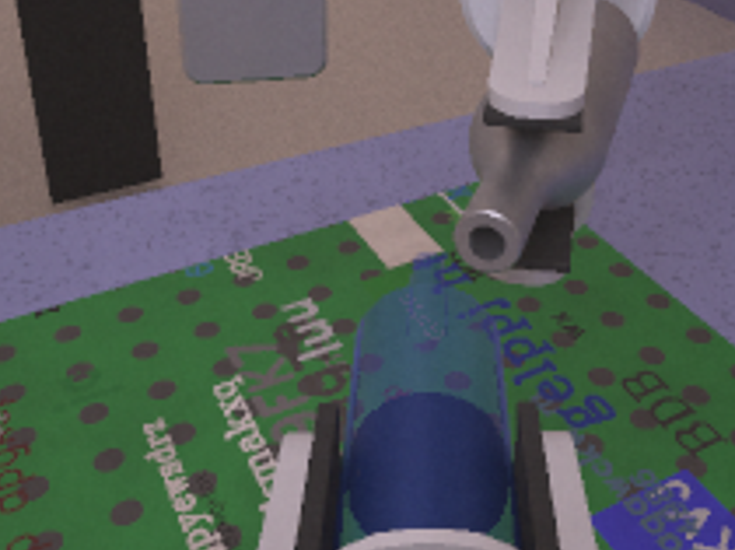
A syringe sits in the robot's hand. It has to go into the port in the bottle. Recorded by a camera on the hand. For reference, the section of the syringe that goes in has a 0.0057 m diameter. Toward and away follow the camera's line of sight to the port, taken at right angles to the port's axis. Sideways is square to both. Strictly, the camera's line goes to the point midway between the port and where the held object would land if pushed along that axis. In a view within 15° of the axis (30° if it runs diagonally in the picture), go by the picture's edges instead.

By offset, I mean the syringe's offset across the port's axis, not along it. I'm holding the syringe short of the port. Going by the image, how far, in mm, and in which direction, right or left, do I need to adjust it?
6.6 mm, right
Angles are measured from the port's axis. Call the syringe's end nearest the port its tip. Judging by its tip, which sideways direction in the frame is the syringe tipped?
Left
